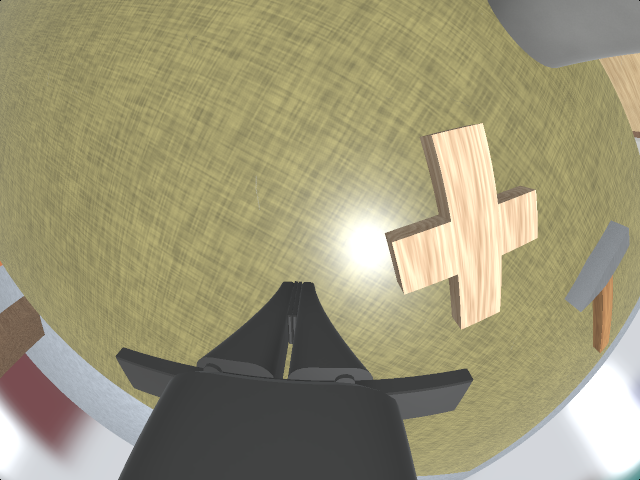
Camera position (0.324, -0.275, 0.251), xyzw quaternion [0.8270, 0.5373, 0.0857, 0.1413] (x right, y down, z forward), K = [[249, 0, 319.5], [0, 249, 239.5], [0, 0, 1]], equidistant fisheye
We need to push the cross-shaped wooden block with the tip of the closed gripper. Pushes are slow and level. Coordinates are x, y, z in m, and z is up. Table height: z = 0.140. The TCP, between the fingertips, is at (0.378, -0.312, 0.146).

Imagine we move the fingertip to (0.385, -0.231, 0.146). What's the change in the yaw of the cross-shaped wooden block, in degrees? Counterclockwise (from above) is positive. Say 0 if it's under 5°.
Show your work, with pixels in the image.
The push goes from (298, 294) to (453, 245).
In the image, it goes mostly right.
The center of mass is at (472, 235).
The push's line passes through the center of mass.
Pushing right, through the center of mass, slides it with almost no turn.
Answer: 0
